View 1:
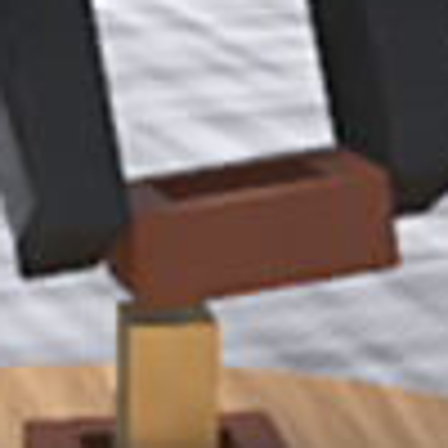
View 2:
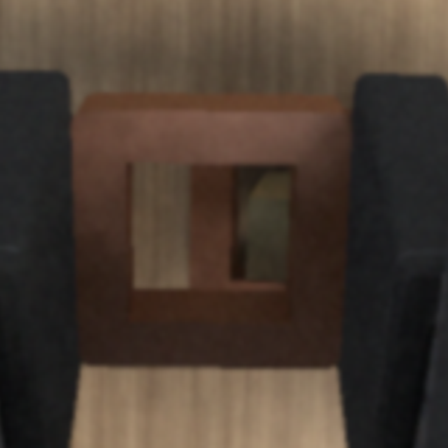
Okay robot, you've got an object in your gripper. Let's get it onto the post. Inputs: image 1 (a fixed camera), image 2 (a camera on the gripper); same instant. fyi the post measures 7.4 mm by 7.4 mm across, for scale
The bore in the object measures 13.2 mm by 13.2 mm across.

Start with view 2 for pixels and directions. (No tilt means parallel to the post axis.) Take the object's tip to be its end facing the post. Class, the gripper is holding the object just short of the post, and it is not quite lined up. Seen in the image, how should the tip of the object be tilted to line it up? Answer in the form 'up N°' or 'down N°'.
down 8°
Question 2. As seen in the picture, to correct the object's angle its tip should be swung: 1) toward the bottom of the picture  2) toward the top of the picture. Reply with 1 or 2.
1
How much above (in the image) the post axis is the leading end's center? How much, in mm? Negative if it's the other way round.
3
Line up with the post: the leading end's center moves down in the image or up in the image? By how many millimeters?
Down, 3 mm
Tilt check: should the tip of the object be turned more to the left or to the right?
right
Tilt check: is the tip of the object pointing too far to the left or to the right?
left
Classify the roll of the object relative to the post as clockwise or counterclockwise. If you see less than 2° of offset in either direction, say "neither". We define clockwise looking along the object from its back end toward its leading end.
neither
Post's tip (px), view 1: [167, 312]
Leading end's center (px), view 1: [250, 271]
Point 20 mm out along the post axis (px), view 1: [169, 74]
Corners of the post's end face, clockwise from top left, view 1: [116, 300], [202, 297], [219, 324], [130, 327]
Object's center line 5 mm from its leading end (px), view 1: [241, 210]
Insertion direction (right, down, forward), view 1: [-0.01, 1.00, 0.09]
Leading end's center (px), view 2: [210, 216]
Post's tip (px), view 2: [289, 240]
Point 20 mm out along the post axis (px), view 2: [270, 289]
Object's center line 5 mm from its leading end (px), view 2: [210, 234]
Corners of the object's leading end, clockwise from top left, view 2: [82, 92], [341, 94], [330, 333], [88, 331]
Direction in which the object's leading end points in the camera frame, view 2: [0.01, -0.33, 0.94]
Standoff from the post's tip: 4 mm
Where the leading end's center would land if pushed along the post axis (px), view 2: [216, 209]
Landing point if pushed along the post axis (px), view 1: [249, 318]
